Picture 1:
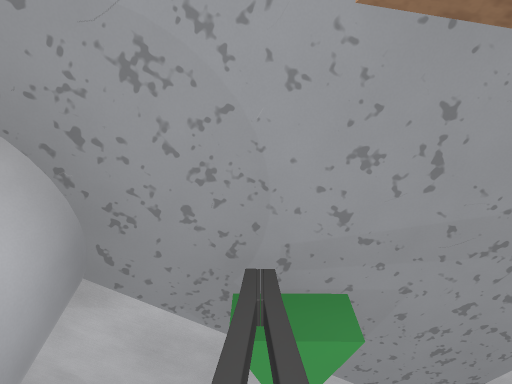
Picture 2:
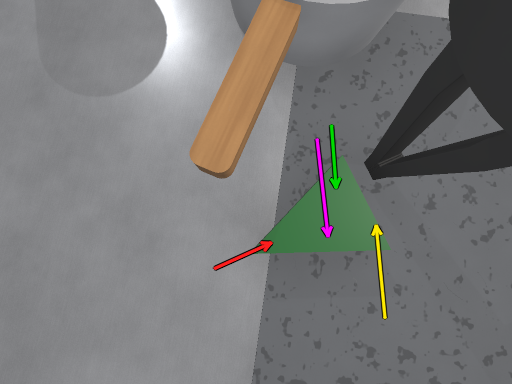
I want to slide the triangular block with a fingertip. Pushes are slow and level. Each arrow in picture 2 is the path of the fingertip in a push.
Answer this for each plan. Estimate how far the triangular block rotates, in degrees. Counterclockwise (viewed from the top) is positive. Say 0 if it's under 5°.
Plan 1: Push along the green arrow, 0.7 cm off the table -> -25
